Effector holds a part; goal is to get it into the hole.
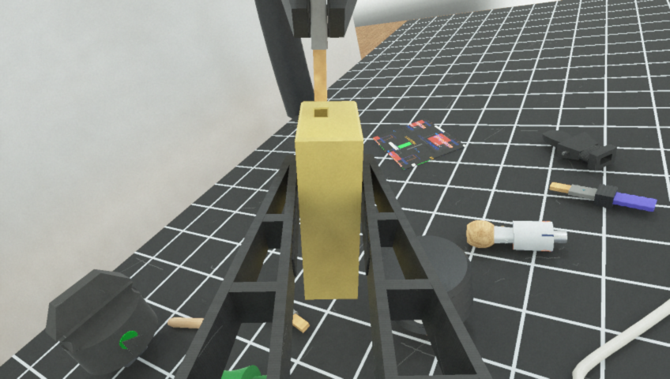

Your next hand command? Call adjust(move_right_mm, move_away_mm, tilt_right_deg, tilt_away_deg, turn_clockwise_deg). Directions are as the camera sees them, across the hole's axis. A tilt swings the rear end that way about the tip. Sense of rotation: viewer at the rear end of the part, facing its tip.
adjust(-0.1, -0.1, 0, 0, 0)
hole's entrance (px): (320, 112)
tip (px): (320, 97)
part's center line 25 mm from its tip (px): (318, 9)
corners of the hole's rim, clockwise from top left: (314, 108), (327, 107), (327, 116), (313, 116)
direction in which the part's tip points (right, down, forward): [0.00, 0.85, 0.53]
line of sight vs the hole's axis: 69°
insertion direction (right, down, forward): [0.00, 0.85, 0.53]
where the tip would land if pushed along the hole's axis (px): (321, 112)
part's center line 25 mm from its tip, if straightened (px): (318, 9)
